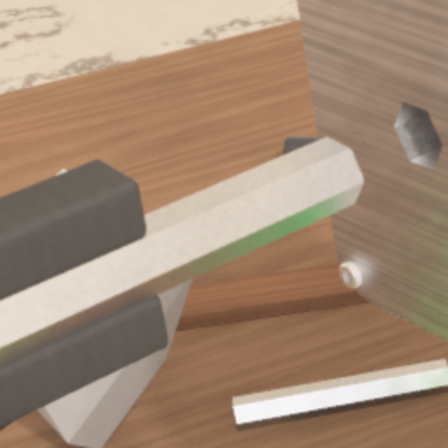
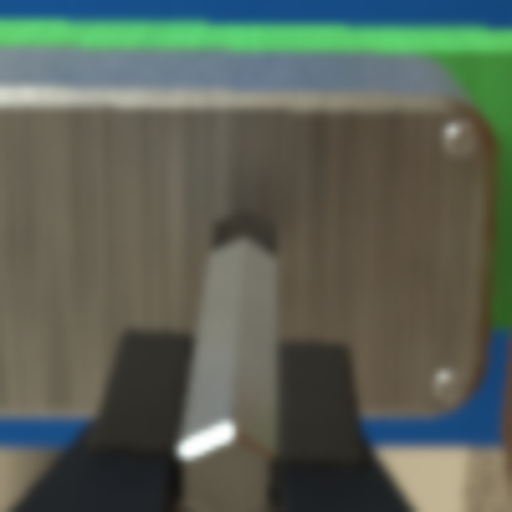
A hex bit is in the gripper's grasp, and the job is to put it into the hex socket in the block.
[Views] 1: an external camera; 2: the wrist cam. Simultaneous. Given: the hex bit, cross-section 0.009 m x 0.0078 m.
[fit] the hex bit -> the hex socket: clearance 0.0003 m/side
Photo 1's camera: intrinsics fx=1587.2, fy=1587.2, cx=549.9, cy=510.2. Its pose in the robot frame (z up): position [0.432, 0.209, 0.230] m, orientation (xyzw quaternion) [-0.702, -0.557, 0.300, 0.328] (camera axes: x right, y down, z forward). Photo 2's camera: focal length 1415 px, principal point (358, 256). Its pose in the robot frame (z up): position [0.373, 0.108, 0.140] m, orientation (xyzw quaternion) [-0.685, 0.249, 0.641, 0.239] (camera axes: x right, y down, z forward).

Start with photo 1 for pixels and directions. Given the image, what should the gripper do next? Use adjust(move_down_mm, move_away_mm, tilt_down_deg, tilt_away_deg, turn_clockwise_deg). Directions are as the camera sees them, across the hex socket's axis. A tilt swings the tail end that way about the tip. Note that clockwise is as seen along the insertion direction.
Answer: adjust(0.1, 0.1, 0, 0, -4)
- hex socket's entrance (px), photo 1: (418, 136)
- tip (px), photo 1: (344, 168)
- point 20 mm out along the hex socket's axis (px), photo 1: (298, 189)
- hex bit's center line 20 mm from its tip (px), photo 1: (216, 225)
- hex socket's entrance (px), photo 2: (244, 244)
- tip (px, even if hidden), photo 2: (241, 272)
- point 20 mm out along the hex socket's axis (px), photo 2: (241, 291)
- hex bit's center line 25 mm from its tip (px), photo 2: (236, 342)
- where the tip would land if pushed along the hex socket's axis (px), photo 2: (243, 243)
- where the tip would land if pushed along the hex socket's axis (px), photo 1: (418, 135)
